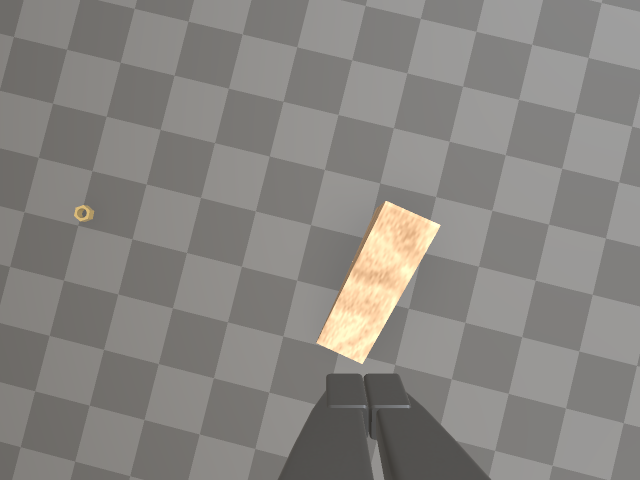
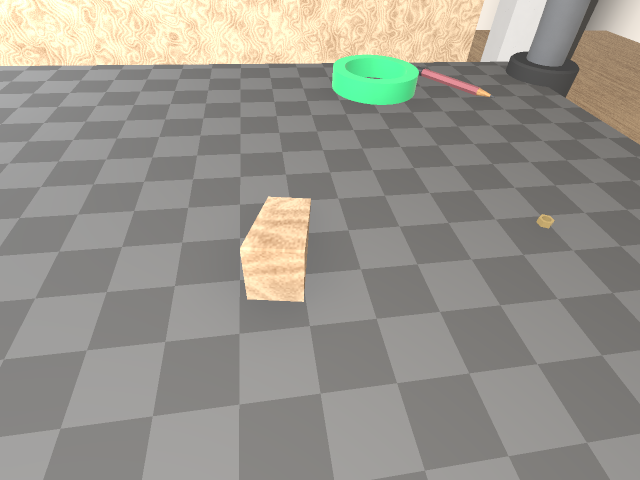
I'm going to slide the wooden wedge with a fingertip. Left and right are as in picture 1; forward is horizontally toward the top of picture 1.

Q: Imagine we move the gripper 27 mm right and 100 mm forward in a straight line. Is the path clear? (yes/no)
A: yes
